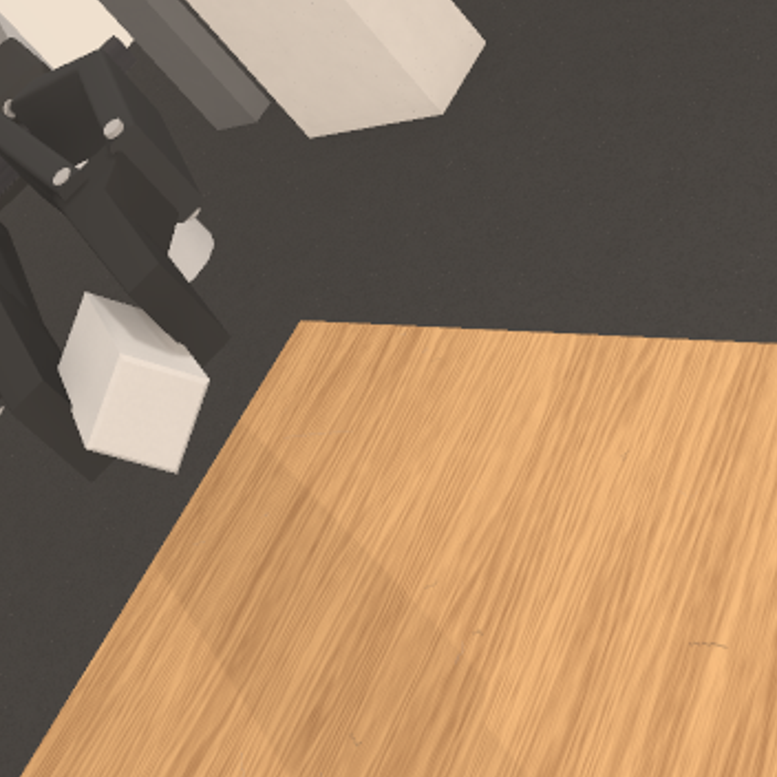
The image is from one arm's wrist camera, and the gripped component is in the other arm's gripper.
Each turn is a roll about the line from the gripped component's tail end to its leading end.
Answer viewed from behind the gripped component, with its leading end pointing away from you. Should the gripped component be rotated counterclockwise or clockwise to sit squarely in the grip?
Counterclockwise
